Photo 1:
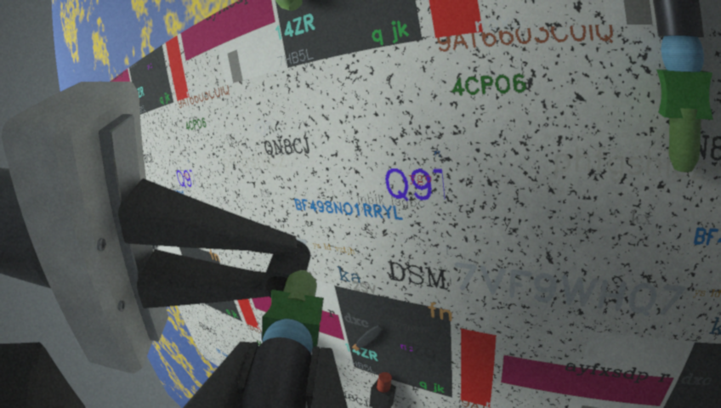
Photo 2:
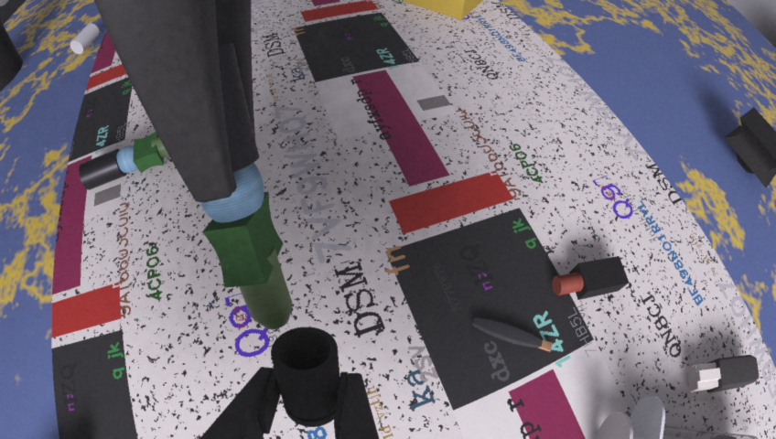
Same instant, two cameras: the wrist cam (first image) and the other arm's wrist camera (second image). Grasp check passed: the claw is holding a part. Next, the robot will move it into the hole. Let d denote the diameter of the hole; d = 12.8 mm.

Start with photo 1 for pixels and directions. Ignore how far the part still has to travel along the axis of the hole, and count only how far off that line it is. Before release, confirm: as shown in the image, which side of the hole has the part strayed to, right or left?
Right
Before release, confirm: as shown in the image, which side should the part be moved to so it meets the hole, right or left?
Left
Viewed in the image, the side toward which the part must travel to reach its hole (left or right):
Left
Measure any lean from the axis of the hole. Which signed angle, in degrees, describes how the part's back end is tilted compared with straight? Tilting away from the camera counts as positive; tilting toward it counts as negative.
-10°
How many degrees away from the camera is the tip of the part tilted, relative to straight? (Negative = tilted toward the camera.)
10°
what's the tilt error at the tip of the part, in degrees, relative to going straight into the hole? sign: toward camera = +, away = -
-10°
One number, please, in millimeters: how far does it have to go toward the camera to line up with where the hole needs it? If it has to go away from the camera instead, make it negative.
-9.9 mm
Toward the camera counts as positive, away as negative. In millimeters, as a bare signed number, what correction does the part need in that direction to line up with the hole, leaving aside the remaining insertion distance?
-9.9
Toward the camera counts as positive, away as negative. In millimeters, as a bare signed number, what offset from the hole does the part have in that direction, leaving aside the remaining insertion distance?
9.9
